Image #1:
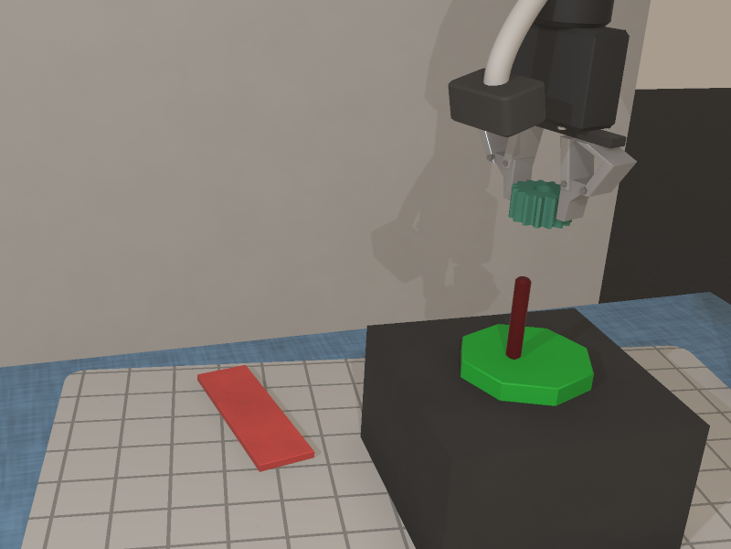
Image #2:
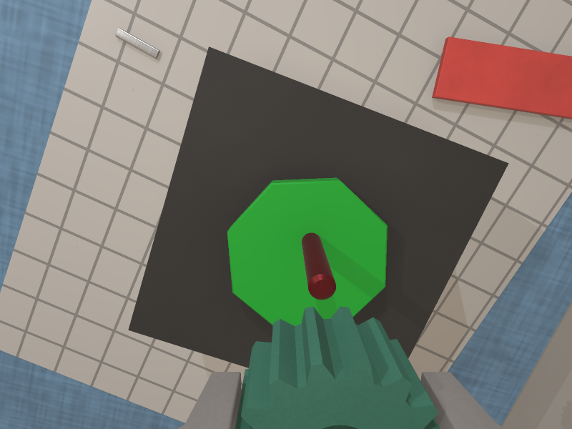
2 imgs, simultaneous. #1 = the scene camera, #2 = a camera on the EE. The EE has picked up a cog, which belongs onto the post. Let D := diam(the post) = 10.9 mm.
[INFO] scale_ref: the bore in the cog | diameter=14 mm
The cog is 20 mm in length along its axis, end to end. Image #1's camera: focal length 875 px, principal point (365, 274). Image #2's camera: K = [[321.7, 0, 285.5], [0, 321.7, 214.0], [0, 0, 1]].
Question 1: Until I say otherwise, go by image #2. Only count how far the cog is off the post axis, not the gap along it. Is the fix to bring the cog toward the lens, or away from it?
Toward the lens, 2.7 mm.
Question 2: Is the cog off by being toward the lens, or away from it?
Away from the lens, 2.7 mm.
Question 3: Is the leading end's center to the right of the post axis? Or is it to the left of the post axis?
Left
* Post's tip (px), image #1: (523, 278)
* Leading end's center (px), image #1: (539, 218)
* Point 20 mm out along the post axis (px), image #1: (527, 250)
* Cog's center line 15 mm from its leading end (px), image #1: (542, 196)
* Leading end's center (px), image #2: (325, 379)
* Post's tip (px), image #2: (322, 288)
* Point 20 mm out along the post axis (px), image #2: (329, 317)
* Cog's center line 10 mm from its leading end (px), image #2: (331, 412)
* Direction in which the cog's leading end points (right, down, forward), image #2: [0.00, -0.23, 0.97]
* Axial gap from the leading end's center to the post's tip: 43.4 mm
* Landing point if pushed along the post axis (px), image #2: (312, 297)
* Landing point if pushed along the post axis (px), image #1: (531, 279)
